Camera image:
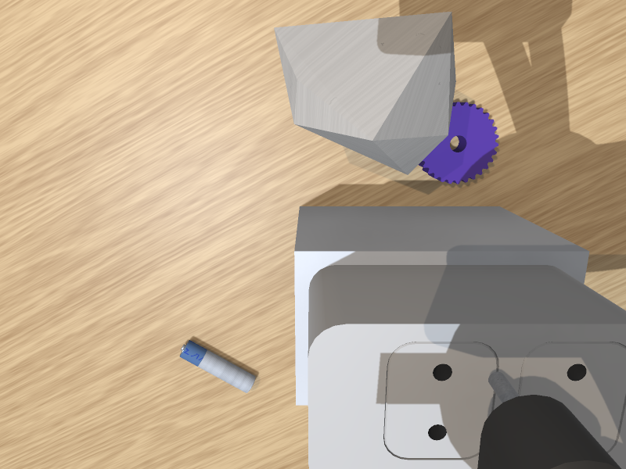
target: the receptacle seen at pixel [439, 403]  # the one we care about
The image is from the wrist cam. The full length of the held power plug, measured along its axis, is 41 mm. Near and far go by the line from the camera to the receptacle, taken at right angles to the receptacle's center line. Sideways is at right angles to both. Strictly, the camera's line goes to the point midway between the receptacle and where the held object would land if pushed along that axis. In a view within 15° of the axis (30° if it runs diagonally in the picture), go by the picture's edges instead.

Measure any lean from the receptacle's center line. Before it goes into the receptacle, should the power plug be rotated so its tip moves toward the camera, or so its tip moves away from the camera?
It should be rotated so its tip moves toward the camera.

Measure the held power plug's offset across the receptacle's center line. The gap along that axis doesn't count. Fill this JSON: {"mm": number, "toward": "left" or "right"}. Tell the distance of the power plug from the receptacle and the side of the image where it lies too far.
{"mm": 11.5, "toward": "right"}

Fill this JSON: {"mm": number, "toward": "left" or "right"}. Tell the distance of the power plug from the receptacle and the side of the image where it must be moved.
{"mm": 11.5, "toward": "left"}
